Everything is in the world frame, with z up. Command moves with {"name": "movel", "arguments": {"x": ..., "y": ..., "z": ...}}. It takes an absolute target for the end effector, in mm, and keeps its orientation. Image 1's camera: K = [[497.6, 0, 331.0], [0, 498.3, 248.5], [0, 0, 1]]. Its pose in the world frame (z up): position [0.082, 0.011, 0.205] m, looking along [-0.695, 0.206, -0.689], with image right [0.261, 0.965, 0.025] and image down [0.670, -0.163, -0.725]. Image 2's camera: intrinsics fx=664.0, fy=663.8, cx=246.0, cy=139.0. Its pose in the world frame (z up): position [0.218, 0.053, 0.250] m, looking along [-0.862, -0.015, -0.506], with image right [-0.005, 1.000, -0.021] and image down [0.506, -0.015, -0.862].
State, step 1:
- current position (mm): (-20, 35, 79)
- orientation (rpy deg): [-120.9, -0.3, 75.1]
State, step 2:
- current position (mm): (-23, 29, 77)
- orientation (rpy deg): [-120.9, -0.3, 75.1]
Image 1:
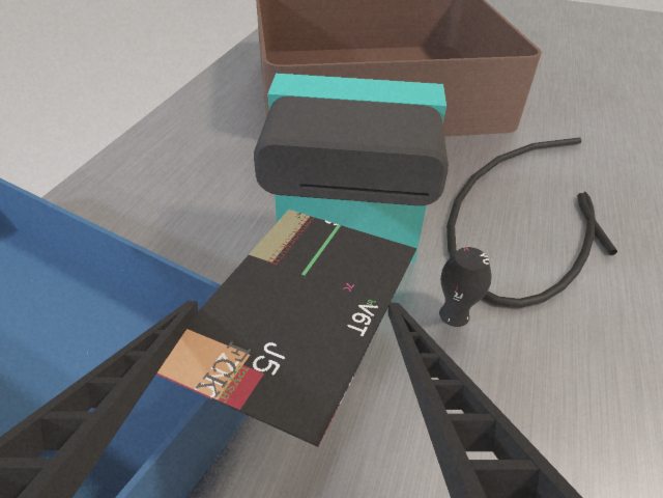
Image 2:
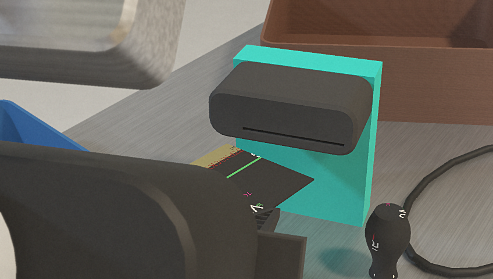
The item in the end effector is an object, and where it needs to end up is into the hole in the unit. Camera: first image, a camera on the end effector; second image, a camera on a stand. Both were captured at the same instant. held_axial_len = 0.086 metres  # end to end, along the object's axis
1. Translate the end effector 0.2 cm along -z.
{"name": "movel", "arguments": {"x": -23, "y": 29, "z": 75}}

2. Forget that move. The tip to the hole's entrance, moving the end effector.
{"name": "movel", "arguments": {"x": -44, "y": 41, "z": 78}}
